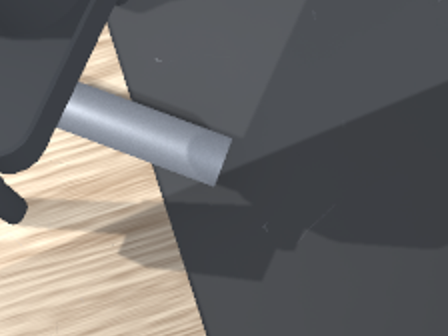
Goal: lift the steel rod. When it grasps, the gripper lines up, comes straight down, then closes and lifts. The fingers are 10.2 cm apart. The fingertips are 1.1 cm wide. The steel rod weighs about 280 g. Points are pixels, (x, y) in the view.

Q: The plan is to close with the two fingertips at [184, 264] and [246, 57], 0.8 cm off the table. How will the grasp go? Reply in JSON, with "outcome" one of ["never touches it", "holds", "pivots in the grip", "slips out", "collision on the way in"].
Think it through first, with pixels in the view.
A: Way in: clear.
The fingers overlap it by 1.6 cm from their tips.
Width at the pads: 2.2 cm
Once gripped, the pads press on it head-on.
Weight: about 280 g
Center of mass: [140, 131], 3.8 cm horizontally from the middle of where it's gripped
The pads can hold that.
Answer: {"outcome": "holds"}
